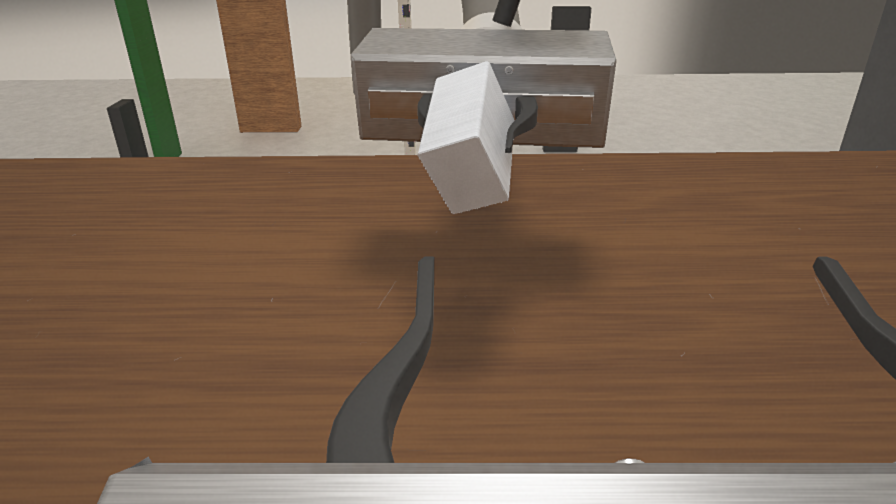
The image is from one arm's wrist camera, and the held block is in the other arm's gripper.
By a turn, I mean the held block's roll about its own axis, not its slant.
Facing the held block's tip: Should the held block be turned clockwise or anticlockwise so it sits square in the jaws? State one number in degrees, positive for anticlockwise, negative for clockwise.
-22

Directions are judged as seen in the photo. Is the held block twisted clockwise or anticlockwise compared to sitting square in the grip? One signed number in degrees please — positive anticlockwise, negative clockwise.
22

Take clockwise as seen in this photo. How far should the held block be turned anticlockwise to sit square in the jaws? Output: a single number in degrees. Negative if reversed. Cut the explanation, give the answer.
-22
